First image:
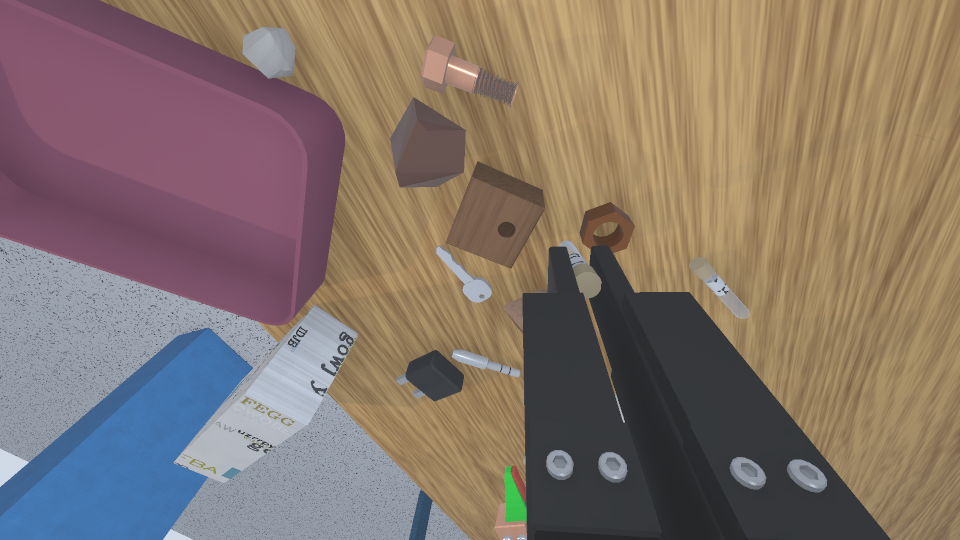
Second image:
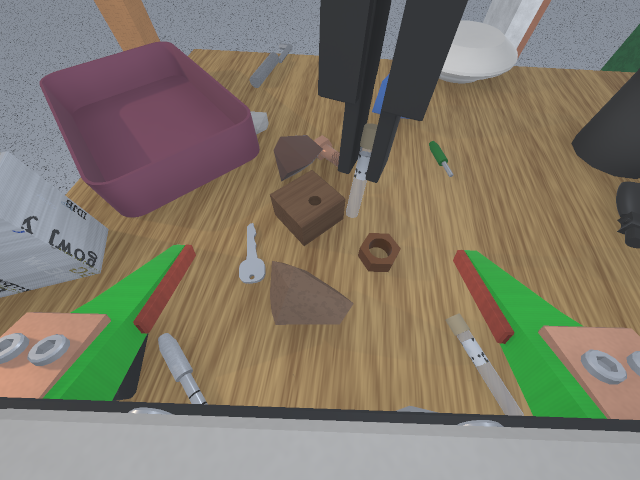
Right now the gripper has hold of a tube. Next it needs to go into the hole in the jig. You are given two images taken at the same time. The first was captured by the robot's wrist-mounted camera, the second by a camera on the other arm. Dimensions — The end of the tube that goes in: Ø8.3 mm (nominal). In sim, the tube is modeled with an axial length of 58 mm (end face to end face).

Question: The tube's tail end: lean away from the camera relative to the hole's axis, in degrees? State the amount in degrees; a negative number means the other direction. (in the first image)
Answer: -18

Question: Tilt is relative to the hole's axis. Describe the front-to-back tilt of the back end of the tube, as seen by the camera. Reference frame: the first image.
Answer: Leaning toward the camera

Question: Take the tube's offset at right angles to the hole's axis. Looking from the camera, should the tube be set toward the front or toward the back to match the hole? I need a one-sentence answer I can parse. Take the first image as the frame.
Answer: It should be set toward the front.

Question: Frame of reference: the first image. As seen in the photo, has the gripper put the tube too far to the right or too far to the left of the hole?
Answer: It has put it too far to the right.
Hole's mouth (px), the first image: (506, 230)
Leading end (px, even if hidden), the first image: (566, 248)
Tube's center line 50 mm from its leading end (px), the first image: (583, 278)
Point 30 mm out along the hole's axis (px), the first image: (504, 260)
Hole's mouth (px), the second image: (314, 200)
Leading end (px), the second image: (351, 214)
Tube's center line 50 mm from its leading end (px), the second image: (369, 141)
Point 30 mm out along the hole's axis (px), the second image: (313, 169)
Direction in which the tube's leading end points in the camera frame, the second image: [-0.12, 0.74, 0.66]
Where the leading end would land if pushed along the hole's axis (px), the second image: (350, 220)
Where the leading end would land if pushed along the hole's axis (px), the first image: (564, 240)
